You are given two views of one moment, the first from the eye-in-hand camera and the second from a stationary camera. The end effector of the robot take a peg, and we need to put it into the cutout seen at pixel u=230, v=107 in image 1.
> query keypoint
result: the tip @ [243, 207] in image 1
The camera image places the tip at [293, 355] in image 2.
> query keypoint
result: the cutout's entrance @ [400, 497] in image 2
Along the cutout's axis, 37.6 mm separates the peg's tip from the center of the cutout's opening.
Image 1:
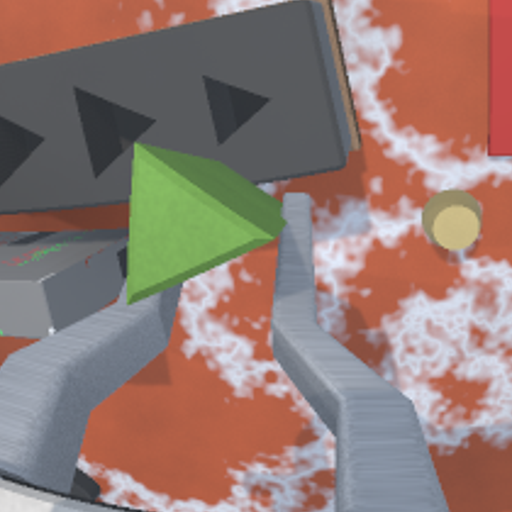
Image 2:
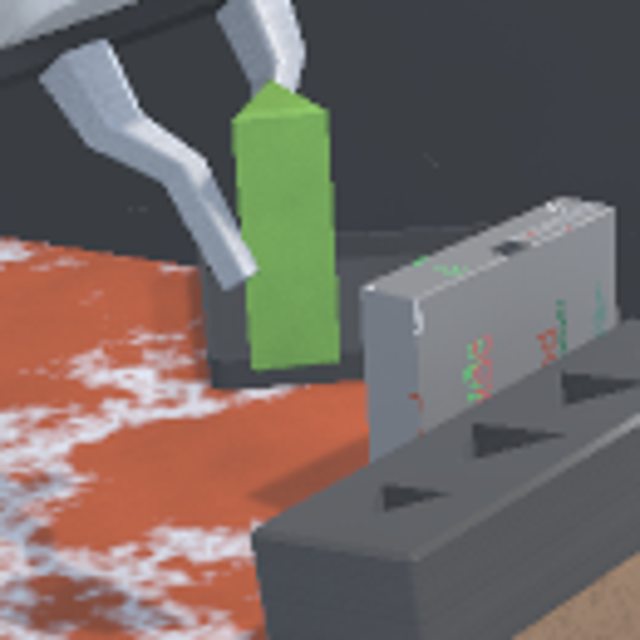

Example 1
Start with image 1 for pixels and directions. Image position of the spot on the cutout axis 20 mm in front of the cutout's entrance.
[212, 118]
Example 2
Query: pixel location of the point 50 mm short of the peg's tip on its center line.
[203, 221]
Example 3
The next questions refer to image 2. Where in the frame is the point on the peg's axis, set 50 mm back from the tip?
[281, 173]
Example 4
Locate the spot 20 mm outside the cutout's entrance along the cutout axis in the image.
[388, 421]
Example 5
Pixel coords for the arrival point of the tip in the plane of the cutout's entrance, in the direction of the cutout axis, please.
[316, 499]
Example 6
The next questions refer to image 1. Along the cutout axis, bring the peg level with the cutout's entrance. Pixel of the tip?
[271, 168]
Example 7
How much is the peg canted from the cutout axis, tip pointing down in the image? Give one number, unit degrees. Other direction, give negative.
16
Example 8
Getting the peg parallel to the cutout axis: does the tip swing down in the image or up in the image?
Up
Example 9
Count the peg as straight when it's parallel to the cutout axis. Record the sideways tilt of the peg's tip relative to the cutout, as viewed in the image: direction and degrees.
Left, 6°
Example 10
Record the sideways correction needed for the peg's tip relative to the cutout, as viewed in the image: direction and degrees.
Right, 6°
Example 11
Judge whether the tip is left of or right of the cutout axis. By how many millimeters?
Right, 12 mm
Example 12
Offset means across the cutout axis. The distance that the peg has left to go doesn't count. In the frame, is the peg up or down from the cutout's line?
It's down from the line in the frame.
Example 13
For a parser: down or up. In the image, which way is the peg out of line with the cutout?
down
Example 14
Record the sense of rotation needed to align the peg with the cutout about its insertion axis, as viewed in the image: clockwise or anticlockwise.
anticlockwise
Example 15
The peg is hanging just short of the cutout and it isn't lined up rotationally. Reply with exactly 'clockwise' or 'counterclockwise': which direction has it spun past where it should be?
clockwise
